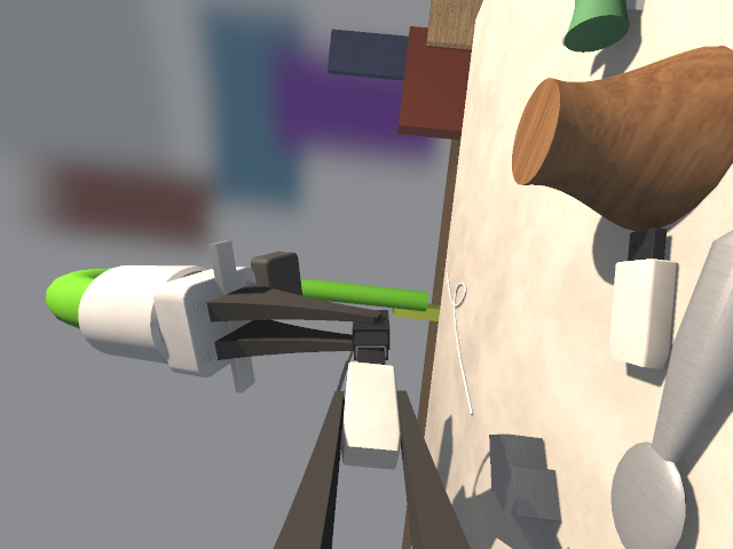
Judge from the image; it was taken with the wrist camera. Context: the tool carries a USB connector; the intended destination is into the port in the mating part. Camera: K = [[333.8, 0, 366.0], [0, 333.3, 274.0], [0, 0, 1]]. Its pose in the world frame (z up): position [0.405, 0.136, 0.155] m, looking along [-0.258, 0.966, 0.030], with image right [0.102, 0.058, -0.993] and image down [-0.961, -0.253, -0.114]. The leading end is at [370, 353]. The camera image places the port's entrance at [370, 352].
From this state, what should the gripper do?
Swing the USB connector's rear end 9° nearer to the camera, pivoting on its leading end. Turn it 8° anticlockwise, as seen from its rear end. Shift the USB connector 4 mm further from the camera. Then guide it straight in.
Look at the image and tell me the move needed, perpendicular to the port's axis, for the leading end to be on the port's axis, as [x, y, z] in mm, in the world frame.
[-3.7, 0.0, -0.3]
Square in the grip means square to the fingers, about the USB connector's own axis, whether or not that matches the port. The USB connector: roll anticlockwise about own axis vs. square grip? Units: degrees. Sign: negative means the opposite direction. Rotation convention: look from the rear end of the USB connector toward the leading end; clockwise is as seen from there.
-7
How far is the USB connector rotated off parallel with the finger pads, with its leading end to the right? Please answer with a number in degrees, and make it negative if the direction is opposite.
0
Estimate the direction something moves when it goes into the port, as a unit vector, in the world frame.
[0.00, 1.00, 0.03]
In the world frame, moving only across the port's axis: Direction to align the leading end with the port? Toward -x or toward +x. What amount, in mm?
-x, 4 mm
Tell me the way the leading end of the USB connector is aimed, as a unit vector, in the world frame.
[0.16, 0.99, 0.06]
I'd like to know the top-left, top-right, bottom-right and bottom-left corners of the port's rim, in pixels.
[357, 347], [384, 347], [384, 357], [357, 357]
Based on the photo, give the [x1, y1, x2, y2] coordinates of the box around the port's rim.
[357, 347, 384, 357]
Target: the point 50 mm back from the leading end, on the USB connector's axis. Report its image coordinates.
[370, 456]
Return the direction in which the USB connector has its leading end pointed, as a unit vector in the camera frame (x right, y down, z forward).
[0.01, -0.41, 0.91]
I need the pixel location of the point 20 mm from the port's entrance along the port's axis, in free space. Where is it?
[370, 375]
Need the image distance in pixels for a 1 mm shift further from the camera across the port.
1.9
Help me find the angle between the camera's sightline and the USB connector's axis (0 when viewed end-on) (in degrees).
38°
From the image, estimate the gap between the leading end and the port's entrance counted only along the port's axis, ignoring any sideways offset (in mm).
8 mm
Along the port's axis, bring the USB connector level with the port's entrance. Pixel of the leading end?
[371, 345]
